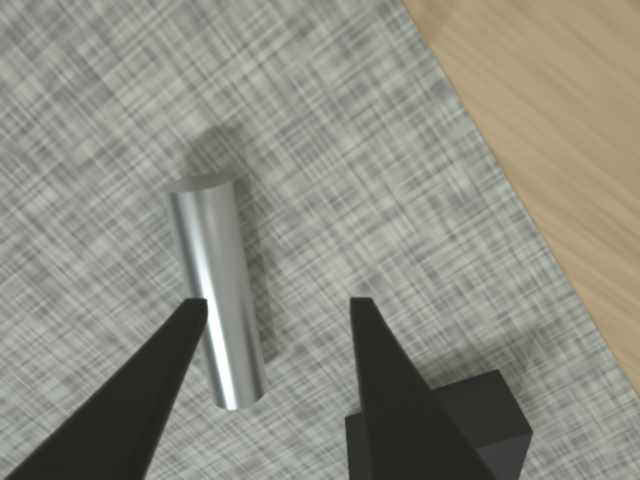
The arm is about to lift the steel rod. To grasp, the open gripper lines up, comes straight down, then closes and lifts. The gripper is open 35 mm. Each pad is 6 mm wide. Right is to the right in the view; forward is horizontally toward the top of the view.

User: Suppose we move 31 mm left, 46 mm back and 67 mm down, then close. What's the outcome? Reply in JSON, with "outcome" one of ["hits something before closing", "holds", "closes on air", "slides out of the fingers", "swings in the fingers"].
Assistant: {"outcome": "holds"}
